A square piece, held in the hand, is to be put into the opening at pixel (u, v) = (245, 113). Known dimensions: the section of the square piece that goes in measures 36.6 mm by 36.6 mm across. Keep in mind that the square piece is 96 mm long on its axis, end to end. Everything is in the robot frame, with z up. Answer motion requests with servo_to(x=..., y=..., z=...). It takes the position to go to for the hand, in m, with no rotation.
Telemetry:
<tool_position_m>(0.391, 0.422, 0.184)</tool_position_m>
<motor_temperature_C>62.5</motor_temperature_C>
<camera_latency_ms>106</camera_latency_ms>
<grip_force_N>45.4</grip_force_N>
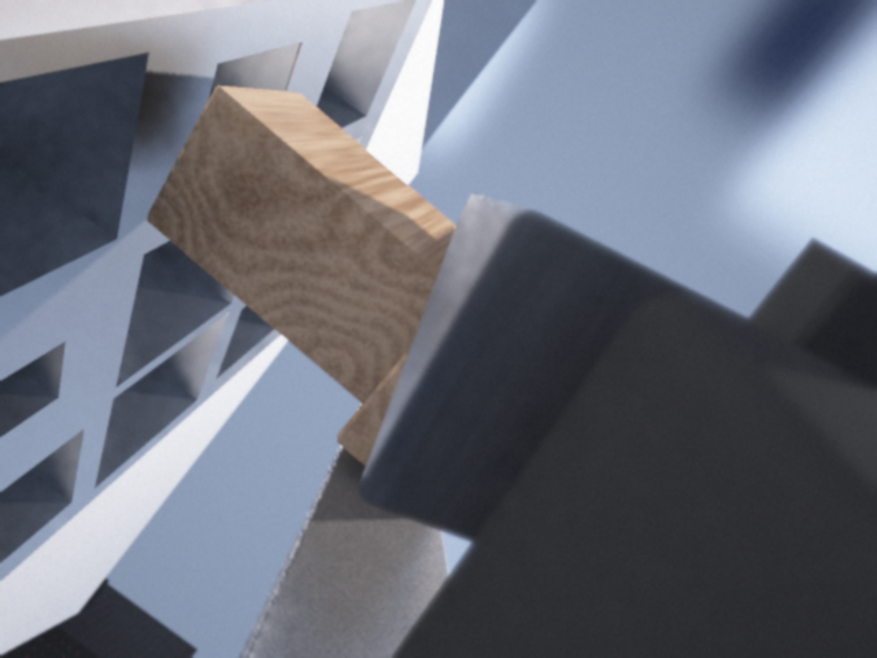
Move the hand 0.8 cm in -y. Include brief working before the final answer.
Now at (0.391, 0.422, 0.184)
Move by (0.000, -0.008, 0.000)
x: 0.391 + 0.000 = 0.391
y: 0.422 - 0.008 = 0.414
z: 0.184 + 0.000 = 0.184
Final answer: servo_to(x=0.391, y=0.414, z=0.184)
